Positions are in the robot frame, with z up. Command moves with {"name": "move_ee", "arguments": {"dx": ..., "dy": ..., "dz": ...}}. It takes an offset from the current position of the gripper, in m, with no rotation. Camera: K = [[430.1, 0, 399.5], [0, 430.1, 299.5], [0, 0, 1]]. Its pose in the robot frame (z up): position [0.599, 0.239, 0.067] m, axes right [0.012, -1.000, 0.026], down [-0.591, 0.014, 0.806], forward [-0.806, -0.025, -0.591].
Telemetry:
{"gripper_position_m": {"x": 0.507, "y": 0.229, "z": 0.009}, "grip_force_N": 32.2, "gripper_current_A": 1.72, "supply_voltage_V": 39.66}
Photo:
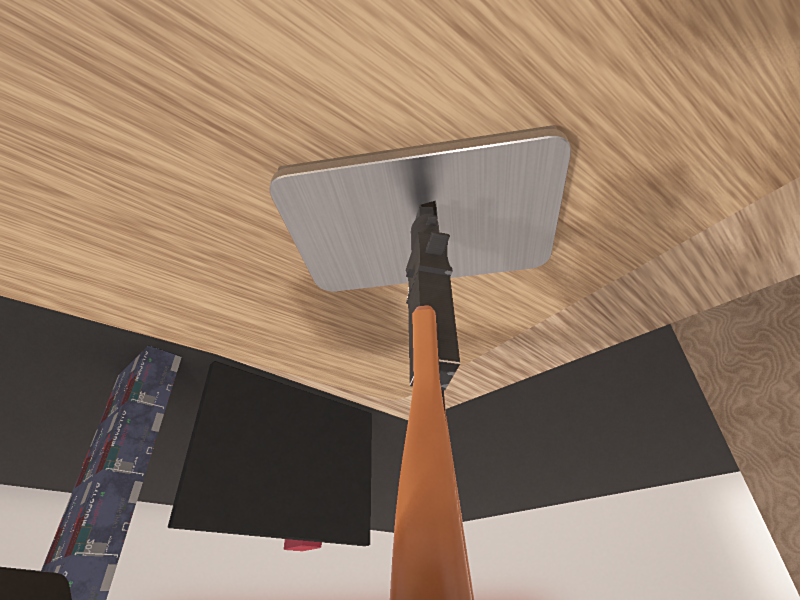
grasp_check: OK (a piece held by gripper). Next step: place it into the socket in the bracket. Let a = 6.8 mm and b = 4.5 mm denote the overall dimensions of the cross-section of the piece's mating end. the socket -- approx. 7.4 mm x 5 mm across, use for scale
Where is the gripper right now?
{"x": 0.507, "y": 0.229, "z": 0.009}

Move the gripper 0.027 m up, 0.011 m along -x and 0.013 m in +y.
{"name": "move_ee", "arguments": {"dx": -0.011, "dy": 0.013, "dz": 0.027}}

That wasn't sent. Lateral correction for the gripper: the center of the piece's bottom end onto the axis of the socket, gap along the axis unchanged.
{"name": "move_ee", "arguments": {"dx": 0.001, "dy": -0.002, "dz": 0.000}}
